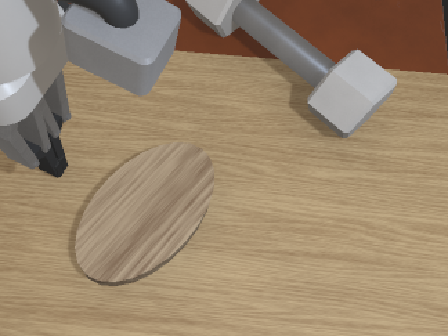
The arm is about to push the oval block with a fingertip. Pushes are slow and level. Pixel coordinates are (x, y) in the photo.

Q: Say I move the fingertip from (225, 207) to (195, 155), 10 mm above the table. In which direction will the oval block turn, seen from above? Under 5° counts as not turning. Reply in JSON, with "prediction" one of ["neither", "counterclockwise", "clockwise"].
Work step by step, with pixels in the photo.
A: In the photo, it goes mostly up.
The center of mass is at (147, 211).
The push's line passes right of the center of mass.
Pushing up, right of the center of mass, turns it counterclockwise.
Answer: {"prediction": "counterclockwise"}
